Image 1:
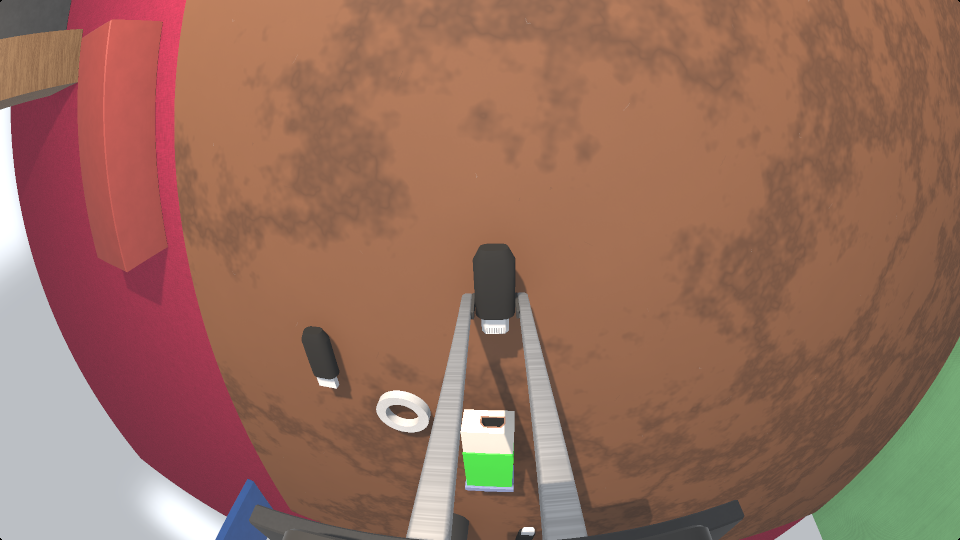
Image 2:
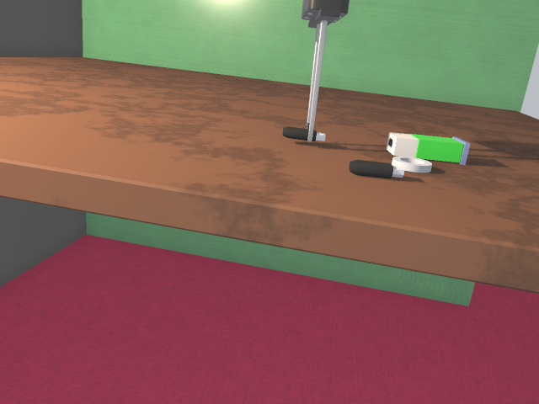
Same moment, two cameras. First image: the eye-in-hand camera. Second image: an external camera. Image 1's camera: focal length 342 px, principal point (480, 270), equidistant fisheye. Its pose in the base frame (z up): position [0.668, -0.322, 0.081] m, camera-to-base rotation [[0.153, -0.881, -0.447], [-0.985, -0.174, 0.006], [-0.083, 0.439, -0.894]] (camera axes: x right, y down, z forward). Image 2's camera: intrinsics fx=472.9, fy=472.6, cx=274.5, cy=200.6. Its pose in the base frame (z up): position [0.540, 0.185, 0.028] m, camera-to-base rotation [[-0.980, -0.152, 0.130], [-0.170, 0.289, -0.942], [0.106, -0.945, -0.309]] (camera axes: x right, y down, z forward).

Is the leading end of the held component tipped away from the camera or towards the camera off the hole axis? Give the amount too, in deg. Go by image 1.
2° away

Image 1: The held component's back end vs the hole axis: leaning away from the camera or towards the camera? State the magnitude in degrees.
2° towards

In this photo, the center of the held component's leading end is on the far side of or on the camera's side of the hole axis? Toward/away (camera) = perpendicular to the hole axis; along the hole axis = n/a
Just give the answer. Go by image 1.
Far side

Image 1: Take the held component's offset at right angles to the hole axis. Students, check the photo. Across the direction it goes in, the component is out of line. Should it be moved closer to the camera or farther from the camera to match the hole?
Closer
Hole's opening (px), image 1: (492, 422)
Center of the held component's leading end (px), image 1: (495, 329)
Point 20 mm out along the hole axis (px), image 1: (492, 401)
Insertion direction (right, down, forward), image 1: [0.04, 0.90, 0.44]
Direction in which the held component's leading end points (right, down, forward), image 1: [0.04, 0.88, 0.46]
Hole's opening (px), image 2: (390, 142)
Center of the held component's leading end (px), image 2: (324, 137)
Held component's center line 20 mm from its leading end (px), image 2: (306, 134)
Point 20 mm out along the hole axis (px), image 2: (372, 140)
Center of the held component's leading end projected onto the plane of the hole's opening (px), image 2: (389, 143)
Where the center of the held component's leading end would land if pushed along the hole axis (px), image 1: (496, 420)

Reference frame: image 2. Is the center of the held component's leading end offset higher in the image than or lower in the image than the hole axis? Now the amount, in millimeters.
1.4 mm lower

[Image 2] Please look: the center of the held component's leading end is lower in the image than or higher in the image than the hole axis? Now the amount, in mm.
1.4 mm lower
